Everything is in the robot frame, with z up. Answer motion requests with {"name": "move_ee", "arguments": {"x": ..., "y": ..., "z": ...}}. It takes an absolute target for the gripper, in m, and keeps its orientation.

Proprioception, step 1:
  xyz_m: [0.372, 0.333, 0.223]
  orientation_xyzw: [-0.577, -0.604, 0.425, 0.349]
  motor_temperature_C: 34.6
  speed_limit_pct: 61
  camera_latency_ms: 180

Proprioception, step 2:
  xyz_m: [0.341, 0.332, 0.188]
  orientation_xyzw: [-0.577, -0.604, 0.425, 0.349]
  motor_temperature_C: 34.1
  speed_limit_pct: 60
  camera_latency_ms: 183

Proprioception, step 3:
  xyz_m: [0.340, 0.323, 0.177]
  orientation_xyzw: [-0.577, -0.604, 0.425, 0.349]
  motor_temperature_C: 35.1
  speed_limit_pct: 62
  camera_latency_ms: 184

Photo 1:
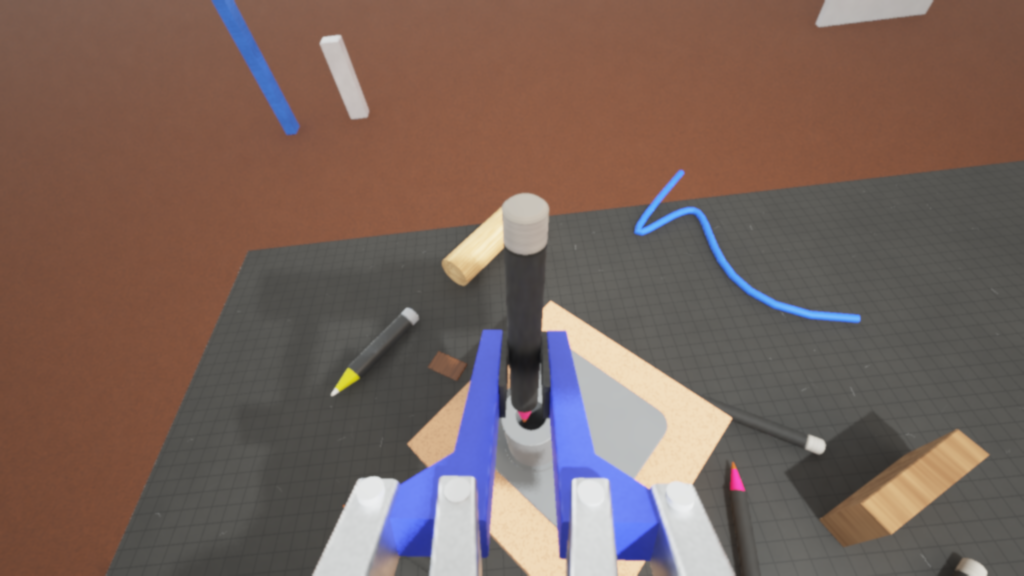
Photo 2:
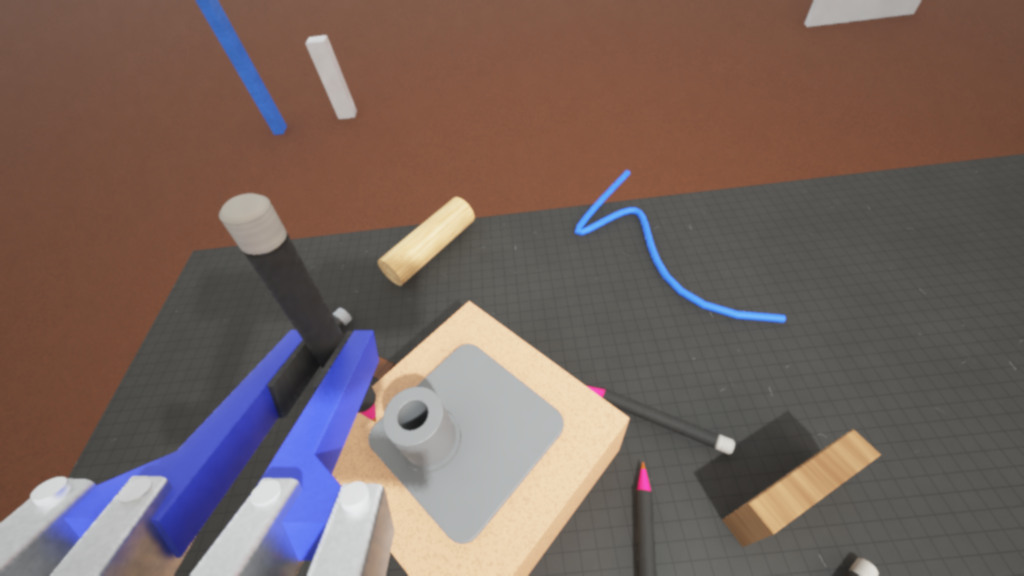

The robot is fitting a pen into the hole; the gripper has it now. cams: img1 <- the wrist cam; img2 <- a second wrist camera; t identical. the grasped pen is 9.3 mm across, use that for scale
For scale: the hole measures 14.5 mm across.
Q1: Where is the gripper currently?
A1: [0.340, 0.323, 0.177]

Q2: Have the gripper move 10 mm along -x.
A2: {"name": "move_ee", "arguments": {"x": 0.330, "y": 0.323, "z": 0.177}}

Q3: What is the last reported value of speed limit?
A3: 62%

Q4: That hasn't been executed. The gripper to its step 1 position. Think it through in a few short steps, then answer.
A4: Now at [0.340, 0.323, 0.177]
Move by [0.032, 0.010, 0.046]
x: 0.340 + 0.032 = 0.372
y: 0.323 + 0.010 = 0.333
z: 0.177 + 0.046 = 0.223
Answer: {"name": "move_ee", "arguments": {"x": 0.372, "y": 0.333, "z": 0.223}}
